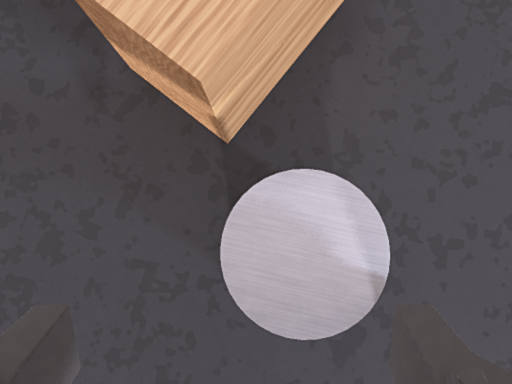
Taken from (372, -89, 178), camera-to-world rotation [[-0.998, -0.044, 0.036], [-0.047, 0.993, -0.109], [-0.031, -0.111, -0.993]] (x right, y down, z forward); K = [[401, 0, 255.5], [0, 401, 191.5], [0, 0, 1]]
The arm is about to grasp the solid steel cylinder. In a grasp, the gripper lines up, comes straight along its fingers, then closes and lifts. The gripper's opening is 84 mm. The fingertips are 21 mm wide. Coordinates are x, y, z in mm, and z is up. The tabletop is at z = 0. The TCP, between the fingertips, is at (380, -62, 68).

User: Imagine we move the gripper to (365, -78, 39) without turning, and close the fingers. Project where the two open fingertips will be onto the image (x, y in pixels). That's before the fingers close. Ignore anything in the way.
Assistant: (165, 270) and (411, 269)

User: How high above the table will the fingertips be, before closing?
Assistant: 39 mm

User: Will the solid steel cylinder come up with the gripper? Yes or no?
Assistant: Yes

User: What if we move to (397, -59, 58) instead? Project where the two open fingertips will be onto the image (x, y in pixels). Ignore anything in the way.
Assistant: (35, 334) and (322, 334)
